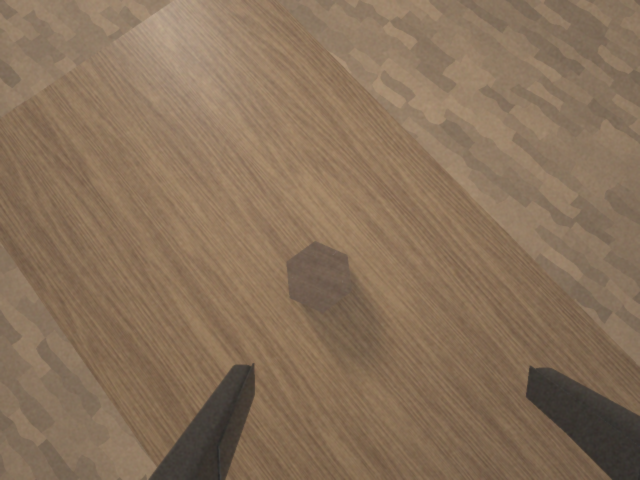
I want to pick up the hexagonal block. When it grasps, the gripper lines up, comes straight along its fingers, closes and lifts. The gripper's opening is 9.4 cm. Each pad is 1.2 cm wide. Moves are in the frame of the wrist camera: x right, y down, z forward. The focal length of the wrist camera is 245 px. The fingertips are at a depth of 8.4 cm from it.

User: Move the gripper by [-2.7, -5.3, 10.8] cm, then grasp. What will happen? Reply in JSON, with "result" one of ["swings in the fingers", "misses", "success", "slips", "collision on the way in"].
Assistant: {"result": "slips"}

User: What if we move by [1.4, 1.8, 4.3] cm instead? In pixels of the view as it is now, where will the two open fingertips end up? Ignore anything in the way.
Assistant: [304, 366] and [485, 368]

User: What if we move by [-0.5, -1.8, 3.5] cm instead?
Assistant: [264, 300] and [457, 302]

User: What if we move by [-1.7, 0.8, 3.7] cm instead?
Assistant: [239, 353] and [429, 355]

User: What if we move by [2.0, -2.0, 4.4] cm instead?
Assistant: [314, 293] and [493, 295]

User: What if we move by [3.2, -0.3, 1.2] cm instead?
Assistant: [343, 353] and [581, 356]
